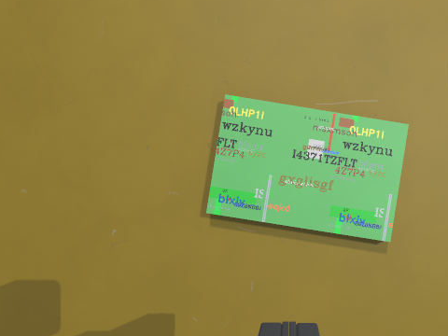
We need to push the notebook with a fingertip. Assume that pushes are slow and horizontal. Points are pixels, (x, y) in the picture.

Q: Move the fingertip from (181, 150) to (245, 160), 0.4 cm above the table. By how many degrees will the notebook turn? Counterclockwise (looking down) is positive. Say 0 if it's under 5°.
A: 0
